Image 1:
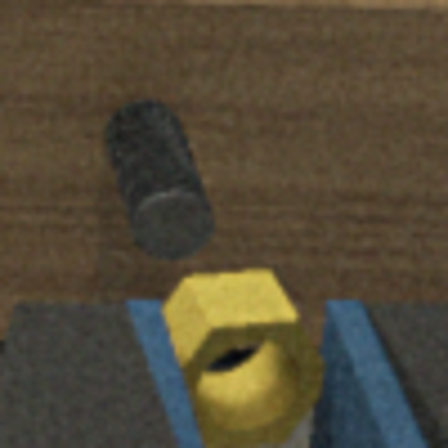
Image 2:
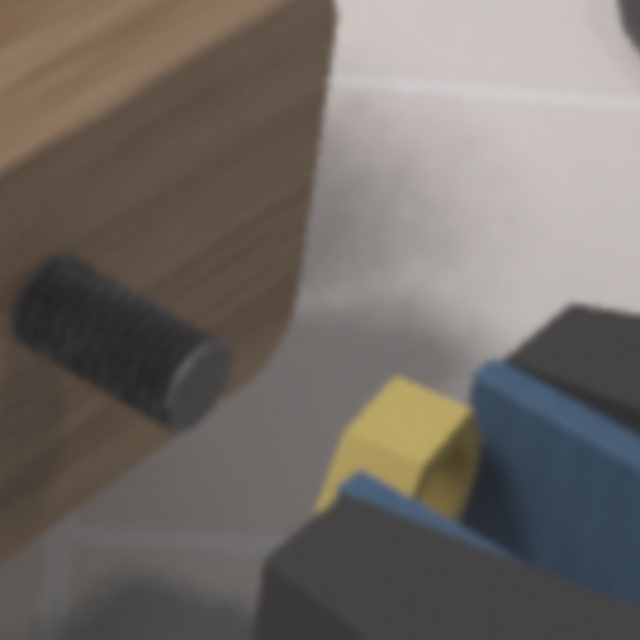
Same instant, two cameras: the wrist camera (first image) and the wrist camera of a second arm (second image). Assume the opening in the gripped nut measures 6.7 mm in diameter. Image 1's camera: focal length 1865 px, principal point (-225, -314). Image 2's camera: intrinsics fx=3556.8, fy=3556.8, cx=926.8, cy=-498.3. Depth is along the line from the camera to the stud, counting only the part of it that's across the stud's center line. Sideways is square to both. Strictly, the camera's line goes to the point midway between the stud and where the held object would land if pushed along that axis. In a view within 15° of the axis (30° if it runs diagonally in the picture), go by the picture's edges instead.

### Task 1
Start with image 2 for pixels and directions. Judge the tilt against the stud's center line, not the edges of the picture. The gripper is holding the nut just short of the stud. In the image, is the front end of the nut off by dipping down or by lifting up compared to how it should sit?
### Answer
down
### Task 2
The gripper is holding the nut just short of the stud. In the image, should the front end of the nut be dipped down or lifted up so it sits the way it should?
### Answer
up
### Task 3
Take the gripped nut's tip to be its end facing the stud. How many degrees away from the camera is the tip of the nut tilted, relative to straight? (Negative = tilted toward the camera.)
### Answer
-5°
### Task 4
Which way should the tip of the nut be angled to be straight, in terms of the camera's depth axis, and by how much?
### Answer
Away from the camera, 5°
